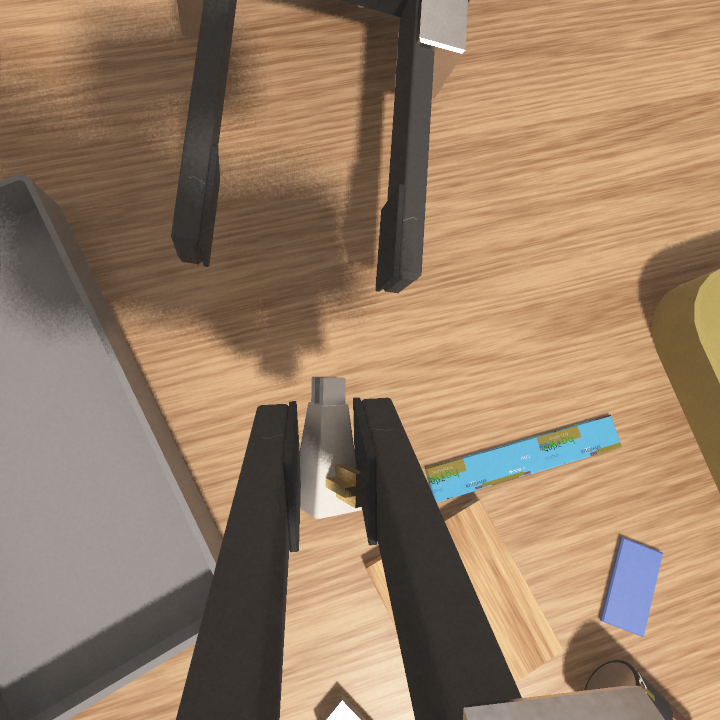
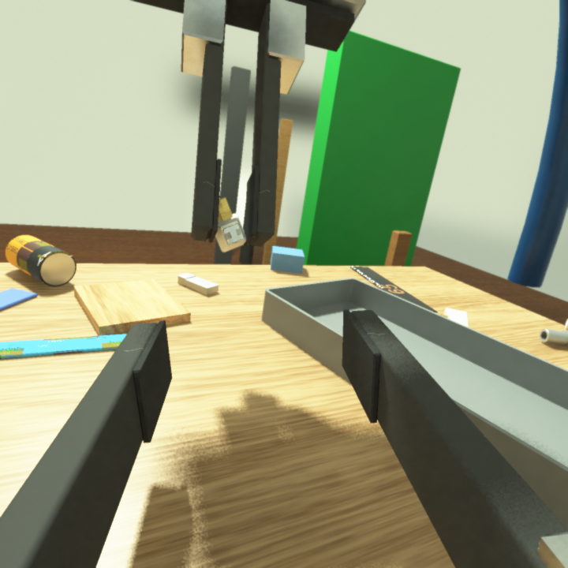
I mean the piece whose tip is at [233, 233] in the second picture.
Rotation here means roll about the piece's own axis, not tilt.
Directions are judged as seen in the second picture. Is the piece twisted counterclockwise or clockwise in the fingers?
counterclockwise

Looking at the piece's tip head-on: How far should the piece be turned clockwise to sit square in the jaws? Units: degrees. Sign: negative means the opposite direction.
27.4

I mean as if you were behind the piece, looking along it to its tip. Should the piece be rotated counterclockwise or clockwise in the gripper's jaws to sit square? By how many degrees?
counterclockwise, 27.4°

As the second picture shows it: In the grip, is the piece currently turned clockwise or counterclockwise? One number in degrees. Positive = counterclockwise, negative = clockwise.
27.4
